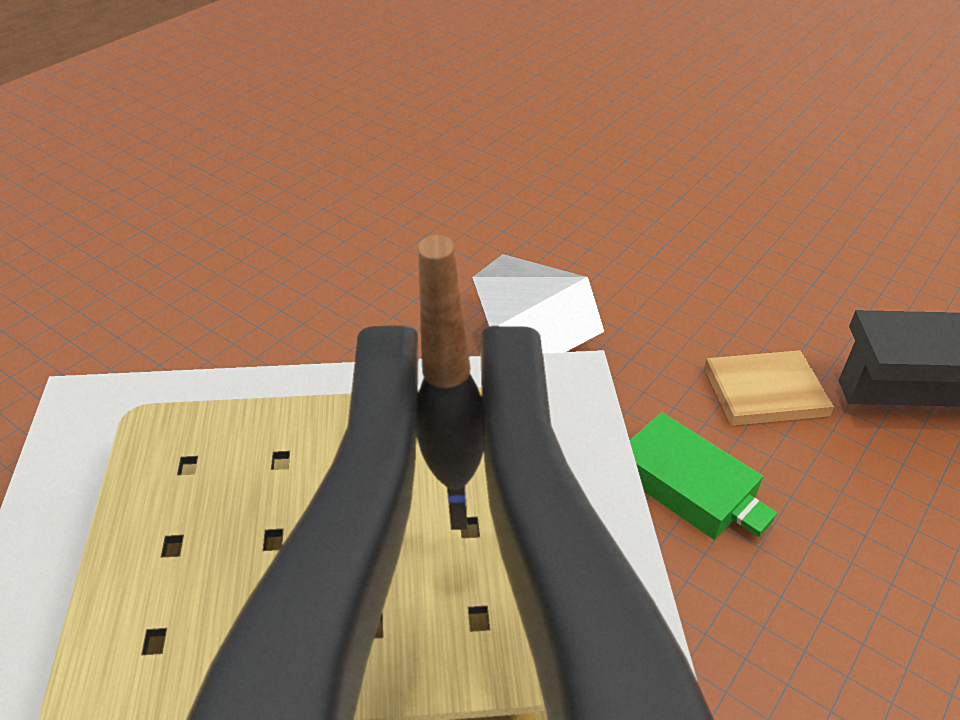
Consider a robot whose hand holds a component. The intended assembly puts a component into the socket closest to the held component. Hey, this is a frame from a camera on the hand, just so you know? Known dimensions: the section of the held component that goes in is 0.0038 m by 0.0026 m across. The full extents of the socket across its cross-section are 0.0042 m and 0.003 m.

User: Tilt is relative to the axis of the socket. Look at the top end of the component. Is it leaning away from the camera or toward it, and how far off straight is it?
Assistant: Toward the camera, 4.7 degrees

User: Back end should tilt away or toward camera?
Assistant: away

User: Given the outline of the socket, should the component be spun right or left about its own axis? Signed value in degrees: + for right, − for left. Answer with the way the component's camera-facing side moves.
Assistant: 3.7

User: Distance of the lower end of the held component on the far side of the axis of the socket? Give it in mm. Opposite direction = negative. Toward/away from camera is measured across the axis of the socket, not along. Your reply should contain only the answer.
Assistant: -4.9

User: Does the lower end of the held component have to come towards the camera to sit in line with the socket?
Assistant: No

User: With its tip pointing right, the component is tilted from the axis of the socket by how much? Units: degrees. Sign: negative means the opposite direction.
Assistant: 2.8

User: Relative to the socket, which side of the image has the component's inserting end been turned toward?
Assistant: Right
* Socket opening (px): (469, 527)
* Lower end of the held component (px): (459, 519)
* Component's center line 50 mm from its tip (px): (440, 293)
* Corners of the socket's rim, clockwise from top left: (459, 517), (477, 516), (479, 537), (461, 538)
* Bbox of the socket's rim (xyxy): [459, 516, 479, 538]
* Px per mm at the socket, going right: 5.9
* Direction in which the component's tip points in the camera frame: [0.03, 0.67, 0.74]
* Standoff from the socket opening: 8.7 mm
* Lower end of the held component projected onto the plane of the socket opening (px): (458, 551)
